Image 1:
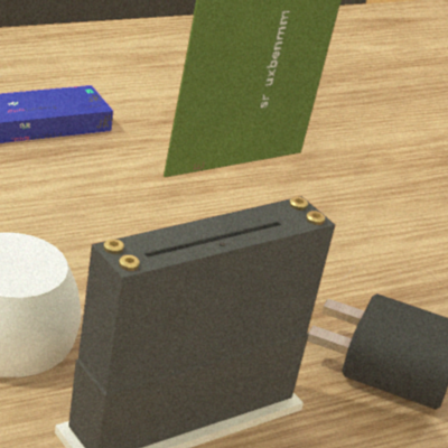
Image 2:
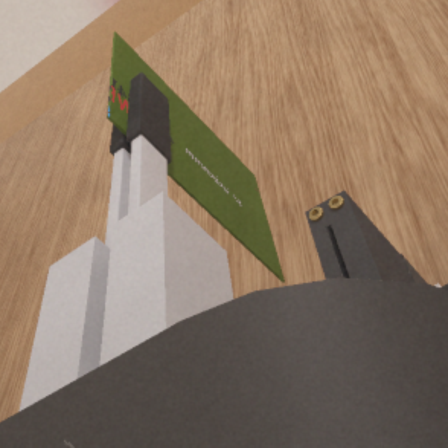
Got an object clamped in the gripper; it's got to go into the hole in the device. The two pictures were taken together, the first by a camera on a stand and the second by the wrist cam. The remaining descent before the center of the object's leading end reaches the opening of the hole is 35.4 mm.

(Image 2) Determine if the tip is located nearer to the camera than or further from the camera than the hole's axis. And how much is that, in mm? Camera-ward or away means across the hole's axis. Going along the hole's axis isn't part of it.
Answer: further, 9.4 mm
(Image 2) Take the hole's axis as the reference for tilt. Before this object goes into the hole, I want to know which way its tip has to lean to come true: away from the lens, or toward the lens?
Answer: Toward the lens
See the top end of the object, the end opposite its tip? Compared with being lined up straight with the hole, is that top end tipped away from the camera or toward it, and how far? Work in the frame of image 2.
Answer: Toward the camera, 2 degrees.
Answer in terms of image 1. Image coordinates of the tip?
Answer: (234, 164)
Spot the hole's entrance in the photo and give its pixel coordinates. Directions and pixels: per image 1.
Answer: (215, 238)
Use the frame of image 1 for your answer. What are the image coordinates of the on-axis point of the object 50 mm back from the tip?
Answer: (269, 12)
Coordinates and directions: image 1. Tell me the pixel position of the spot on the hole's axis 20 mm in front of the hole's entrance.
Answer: (225, 187)
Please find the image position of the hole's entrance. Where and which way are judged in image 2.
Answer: (346, 277)
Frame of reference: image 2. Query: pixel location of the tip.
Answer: (267, 223)
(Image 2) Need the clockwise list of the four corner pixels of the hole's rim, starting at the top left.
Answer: (326, 227), (330, 224), (372, 341), (366, 344)
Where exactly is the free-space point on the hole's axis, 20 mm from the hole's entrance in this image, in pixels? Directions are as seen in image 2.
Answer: (317, 247)
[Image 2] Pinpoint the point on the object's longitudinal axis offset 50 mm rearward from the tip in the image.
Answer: (183, 139)
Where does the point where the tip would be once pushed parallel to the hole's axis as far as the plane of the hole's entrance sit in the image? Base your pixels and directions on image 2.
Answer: (319, 276)
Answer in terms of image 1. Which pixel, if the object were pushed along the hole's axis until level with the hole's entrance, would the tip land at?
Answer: (216, 257)
